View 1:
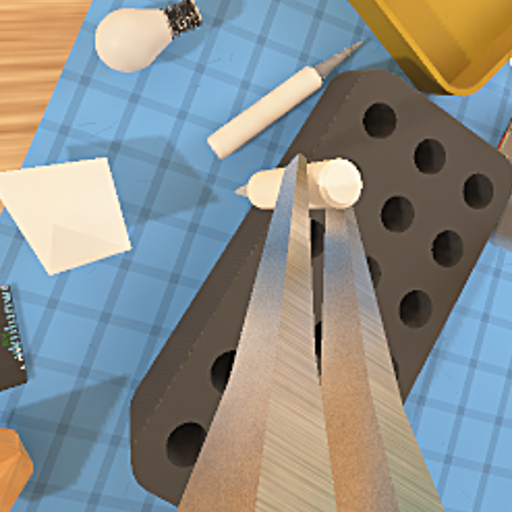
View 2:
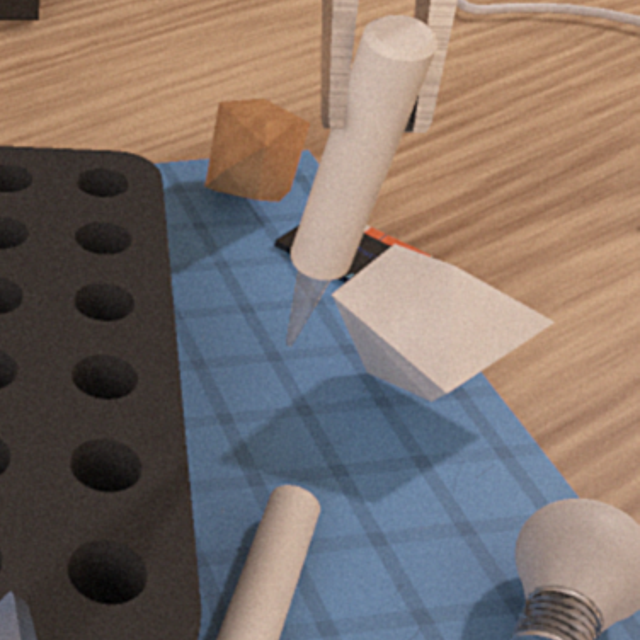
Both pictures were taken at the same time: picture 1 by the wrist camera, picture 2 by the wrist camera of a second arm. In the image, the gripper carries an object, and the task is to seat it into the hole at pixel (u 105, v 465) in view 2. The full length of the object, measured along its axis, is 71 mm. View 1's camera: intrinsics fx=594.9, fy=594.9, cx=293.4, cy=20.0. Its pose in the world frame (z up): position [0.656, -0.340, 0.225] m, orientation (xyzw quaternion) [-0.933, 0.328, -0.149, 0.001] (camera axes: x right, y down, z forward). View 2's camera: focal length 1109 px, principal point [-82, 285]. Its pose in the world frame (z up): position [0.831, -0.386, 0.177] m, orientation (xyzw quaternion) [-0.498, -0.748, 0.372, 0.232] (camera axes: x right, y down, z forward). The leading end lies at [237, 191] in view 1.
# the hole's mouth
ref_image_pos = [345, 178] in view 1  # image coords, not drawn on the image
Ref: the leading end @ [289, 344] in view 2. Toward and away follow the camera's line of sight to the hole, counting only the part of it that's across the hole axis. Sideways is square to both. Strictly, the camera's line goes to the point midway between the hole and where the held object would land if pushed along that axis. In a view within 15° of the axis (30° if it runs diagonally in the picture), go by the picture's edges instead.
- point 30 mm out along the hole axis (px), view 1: [382, 194]
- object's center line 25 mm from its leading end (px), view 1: [265, 189]
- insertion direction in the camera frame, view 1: [-0.28, 0.10, 0.96]
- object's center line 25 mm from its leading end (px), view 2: [321, 255]
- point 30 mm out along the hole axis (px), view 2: [120, 338]
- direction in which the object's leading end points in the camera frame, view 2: [0.04, 0.64, 0.77]
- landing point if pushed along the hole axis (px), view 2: [277, 390]
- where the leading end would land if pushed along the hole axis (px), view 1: [230, 185]
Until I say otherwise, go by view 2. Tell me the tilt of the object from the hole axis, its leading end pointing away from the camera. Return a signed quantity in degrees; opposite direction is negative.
12
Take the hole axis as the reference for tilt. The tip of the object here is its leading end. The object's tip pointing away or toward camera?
away
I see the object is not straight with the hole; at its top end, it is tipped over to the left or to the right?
It is tipped to the right.
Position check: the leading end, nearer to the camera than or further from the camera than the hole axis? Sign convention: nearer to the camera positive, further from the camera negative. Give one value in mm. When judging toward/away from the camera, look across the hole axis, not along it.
-28.7
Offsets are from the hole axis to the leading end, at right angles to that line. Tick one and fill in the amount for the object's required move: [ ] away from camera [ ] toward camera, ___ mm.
Toward camera, 28.7 mm
